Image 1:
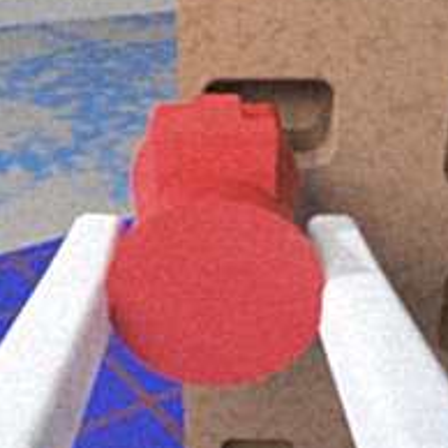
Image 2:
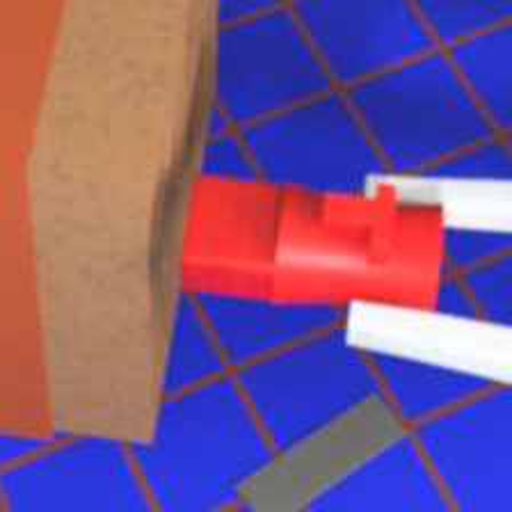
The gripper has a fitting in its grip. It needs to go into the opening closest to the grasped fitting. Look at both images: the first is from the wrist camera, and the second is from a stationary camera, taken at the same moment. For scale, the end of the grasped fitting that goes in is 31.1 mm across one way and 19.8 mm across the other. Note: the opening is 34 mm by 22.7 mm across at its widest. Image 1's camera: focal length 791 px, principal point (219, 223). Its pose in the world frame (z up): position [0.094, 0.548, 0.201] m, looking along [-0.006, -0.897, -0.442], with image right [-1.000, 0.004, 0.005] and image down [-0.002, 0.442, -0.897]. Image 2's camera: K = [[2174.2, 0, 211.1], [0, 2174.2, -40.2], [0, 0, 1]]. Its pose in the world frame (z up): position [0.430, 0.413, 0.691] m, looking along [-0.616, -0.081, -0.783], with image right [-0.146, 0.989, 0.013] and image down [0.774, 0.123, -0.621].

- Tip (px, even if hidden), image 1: (215, 139)
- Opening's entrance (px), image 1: (268, 123)
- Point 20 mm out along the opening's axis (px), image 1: (273, 151)
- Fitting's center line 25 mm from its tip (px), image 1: (215, 179)
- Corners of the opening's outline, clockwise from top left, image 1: (202, 80), (337, 81), (331, 164), (203, 164)
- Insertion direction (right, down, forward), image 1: [0.00, -0.44, 0.90]
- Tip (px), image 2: (187, 230)
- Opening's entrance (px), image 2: (161, 185)
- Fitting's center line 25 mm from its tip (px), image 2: (270, 241)
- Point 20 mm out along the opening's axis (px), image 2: (226, 194)
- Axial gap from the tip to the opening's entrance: 1.02 cm
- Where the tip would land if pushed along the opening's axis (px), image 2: (153, 225)
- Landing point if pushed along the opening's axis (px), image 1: (215, 126)
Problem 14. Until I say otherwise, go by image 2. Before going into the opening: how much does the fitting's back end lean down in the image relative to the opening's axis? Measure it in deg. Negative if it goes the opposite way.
0
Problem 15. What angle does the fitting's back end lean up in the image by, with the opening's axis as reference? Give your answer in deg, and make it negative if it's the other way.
0
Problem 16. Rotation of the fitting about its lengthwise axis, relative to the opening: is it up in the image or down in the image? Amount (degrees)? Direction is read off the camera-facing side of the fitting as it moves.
0°
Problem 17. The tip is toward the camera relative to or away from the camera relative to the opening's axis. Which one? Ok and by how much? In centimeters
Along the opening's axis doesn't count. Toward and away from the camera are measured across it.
0.66 cm toward
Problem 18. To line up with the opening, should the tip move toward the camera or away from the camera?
Away
